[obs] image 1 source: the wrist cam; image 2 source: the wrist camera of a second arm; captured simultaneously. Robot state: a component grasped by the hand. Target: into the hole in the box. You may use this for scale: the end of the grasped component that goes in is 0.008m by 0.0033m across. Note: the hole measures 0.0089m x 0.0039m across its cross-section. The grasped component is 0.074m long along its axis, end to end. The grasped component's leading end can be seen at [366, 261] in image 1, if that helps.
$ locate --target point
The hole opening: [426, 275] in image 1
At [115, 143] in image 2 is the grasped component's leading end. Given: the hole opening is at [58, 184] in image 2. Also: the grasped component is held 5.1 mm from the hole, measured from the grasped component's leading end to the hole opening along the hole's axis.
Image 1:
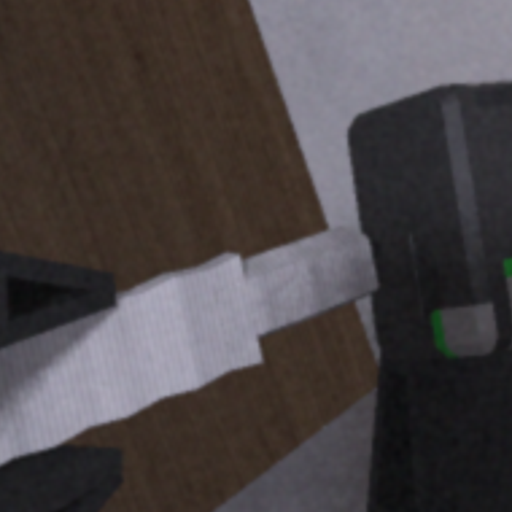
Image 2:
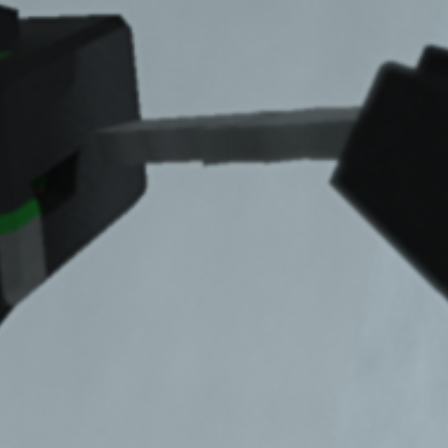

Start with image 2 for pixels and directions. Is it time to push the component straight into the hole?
No. Swing the component's rear end 10° away from the camera, pivoting on its leading end. Turn it 9° counterclockwise, as seen from its rear end. Shift the component 3.8 mm down in the image and 1.3 mm towards the camera. Then push it straight in.
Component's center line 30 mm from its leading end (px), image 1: [78, 368]
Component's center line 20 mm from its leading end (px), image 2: [292, 133]
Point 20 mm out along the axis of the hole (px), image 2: [251, 185]
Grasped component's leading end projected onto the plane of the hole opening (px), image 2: [69, 143]
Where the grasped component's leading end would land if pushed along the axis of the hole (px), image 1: [406, 253]
